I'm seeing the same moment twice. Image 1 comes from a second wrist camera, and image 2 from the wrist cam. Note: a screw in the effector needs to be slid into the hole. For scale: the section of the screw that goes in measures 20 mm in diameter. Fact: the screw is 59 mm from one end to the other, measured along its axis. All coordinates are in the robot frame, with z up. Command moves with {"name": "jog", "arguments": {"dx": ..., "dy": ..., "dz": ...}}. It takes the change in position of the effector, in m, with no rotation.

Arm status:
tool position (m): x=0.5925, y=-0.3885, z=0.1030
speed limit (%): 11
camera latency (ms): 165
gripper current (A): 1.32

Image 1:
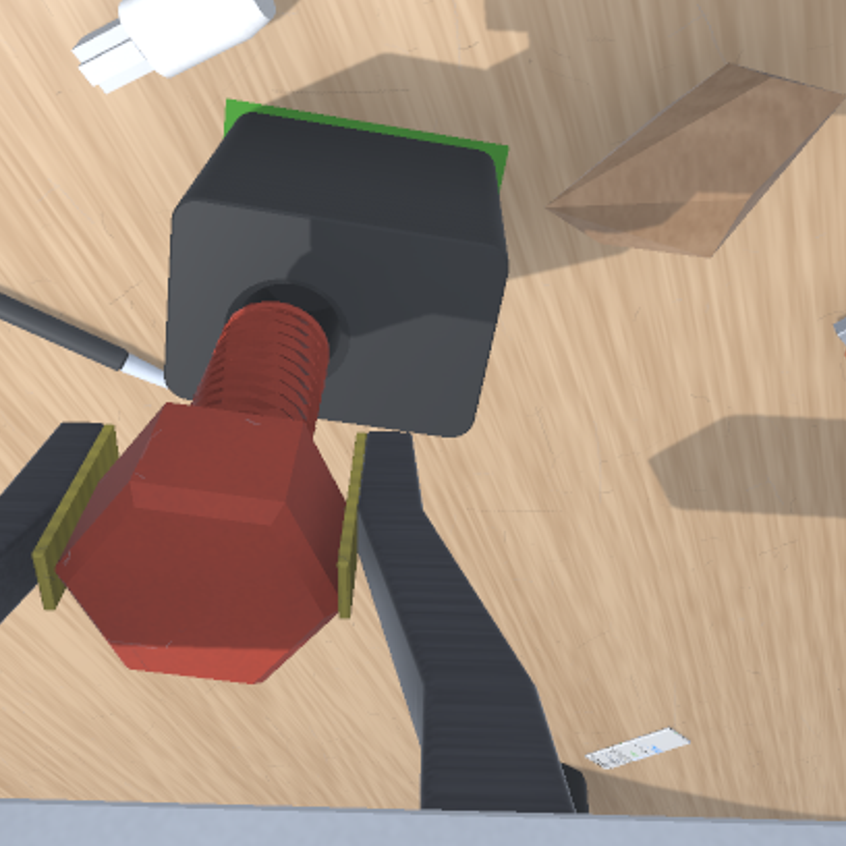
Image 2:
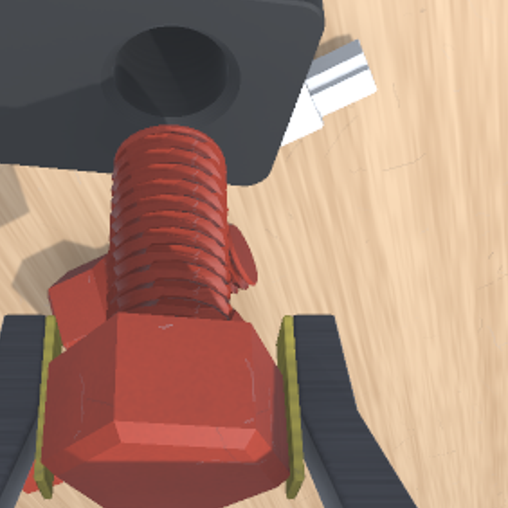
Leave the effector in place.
{"name": "jog", "arguments": {"dx": 0.0000, "dy": 0.0000, "dz": 0.0000}}
